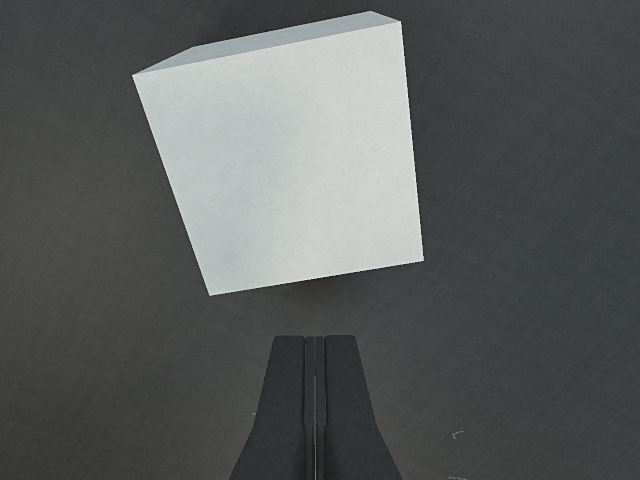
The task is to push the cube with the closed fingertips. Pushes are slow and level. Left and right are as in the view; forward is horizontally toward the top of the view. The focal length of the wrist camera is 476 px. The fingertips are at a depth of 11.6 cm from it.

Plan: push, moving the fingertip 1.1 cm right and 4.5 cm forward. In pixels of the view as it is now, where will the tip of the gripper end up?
[370, 205]

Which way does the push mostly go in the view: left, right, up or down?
up

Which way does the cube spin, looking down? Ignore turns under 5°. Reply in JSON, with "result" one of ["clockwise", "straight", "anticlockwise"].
{"result": "anticlockwise"}
